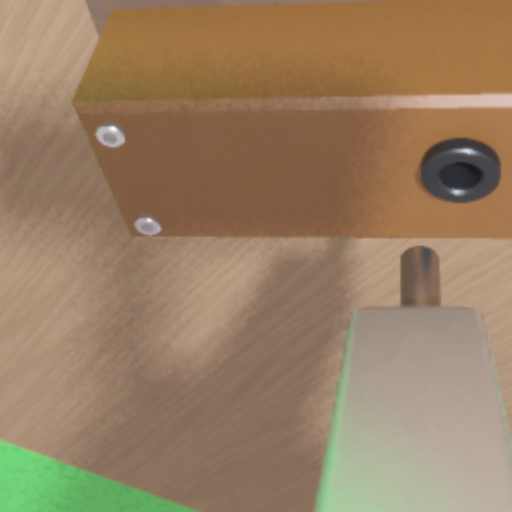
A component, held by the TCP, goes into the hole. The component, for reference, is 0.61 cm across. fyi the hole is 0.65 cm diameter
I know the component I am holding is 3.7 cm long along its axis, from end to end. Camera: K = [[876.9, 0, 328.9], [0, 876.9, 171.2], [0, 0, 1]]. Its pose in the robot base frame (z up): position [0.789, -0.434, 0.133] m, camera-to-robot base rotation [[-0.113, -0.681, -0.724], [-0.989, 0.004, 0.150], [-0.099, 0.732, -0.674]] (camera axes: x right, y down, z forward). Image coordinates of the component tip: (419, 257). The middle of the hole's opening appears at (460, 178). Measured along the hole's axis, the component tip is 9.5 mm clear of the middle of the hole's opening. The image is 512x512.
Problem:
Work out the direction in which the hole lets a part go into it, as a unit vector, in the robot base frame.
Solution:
[0.00, 0.00, -1.00]
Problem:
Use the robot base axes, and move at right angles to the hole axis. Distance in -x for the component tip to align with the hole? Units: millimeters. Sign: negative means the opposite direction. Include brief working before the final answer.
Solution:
Move right ≈ 6.2 mm, along [-0.03, -1.00, 0.00]
Move away from the camera ≈ -8.0 mm, along [-1.00, 0.03, 0.00]
x: 6.2 × -0.03 + -8.0 × -1.0 = 7.8 mm
Final answer: -7.8
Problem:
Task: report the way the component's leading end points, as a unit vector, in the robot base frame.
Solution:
[-0.19, 0.05, -0.98]
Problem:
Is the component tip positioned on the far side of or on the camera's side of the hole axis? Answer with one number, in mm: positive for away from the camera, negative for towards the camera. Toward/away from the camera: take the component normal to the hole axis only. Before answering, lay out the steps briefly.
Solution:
Leading end at (419, 257), hole at (460, 178)
Gap along the axis ≈ 9.5 mm
Pushed straight in, it lands at (421, 210)
Its miss has a component of 33.1 px away from the camera
Scale that way ≈ 4.13 px/mm
Offset = 33.1 / 4.13 = 8.0 mm
Final answer: 8.0
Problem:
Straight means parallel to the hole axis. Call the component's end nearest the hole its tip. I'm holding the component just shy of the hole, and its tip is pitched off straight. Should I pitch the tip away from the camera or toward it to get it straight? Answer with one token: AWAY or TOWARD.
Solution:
TOWARD
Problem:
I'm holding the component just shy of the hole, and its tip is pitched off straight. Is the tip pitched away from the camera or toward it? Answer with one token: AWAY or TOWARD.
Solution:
AWAY
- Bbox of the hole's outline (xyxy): [439, 164, 481, 192]
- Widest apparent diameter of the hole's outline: 42 px
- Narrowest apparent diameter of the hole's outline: 28 px
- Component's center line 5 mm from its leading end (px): (420, 279)
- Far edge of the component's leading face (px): (419, 267)
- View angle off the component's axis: 42°
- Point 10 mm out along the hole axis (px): (460, 228)
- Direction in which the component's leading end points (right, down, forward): [0.06, -0.59, 0.80]
